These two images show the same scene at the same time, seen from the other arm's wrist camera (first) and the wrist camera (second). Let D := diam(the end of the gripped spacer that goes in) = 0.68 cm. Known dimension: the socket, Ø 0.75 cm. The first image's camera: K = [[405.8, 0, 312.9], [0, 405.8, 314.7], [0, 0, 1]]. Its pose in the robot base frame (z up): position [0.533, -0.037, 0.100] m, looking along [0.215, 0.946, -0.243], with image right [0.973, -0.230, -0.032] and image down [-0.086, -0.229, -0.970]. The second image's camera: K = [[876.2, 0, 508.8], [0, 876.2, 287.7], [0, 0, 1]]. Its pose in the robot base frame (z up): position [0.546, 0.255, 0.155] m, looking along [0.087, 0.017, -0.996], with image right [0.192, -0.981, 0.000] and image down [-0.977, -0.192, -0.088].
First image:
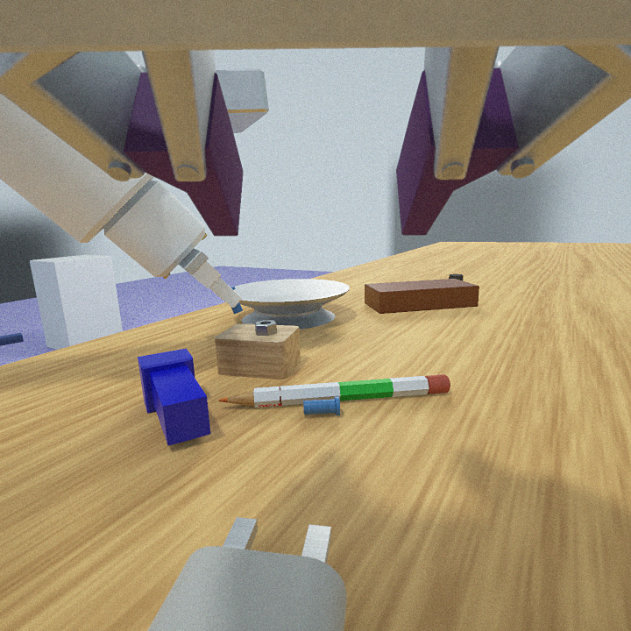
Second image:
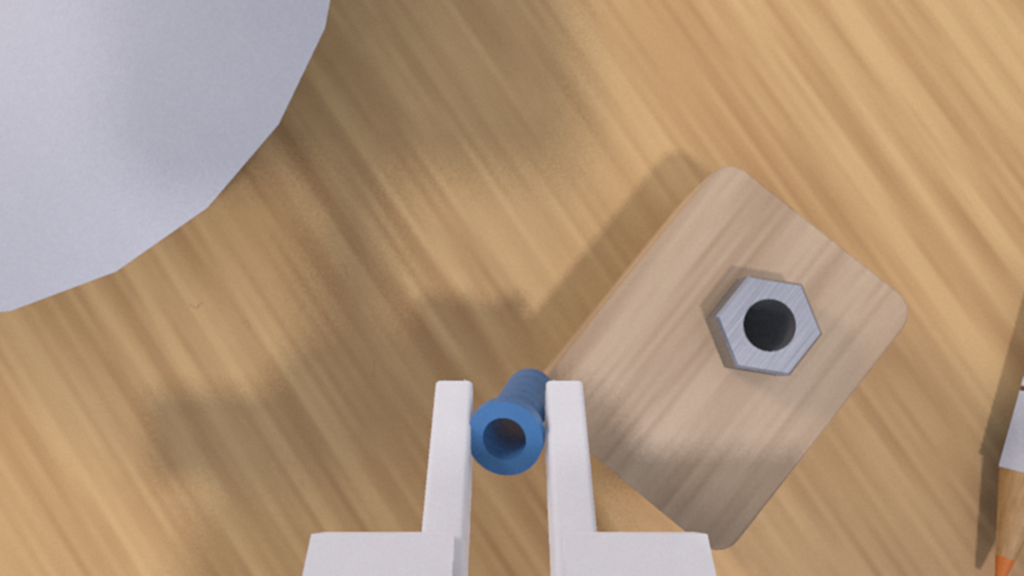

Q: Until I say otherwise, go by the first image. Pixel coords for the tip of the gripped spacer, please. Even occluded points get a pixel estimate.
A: (238, 312)

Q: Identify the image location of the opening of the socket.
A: (265, 322)

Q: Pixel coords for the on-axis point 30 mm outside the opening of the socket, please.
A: (262, 277)

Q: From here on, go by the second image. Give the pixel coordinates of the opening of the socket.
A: (769, 325)

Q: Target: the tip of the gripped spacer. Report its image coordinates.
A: (530, 392)

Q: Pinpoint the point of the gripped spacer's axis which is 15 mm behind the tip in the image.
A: (509, 430)

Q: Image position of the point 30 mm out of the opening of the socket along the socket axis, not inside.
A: (853, 312)

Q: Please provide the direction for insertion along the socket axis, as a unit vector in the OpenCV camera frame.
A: [0.00, 0.09, 1.00]

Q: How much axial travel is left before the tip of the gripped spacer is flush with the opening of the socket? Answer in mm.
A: 1 mm

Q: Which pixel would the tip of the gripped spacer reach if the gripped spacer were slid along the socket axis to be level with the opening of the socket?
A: (530, 391)

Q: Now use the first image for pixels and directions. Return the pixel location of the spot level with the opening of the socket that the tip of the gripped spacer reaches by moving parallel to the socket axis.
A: (238, 313)

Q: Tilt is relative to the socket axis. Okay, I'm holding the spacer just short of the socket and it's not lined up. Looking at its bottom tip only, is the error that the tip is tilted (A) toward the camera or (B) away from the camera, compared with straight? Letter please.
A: A

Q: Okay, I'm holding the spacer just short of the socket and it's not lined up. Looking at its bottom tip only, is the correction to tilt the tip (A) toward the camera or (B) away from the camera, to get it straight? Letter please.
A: B

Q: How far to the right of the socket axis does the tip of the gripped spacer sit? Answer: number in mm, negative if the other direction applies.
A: -18

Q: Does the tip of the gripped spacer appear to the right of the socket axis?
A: No

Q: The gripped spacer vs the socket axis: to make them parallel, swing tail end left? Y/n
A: No

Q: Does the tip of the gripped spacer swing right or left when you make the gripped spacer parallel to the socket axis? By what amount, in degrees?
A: Left, 19 deg

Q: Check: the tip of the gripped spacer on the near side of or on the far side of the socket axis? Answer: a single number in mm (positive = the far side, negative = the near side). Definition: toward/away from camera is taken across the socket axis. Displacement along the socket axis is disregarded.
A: +30

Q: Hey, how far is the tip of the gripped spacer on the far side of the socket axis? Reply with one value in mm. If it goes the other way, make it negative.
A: +30

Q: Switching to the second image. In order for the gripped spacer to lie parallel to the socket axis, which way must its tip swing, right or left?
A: Left

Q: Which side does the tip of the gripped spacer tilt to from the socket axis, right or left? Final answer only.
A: Right
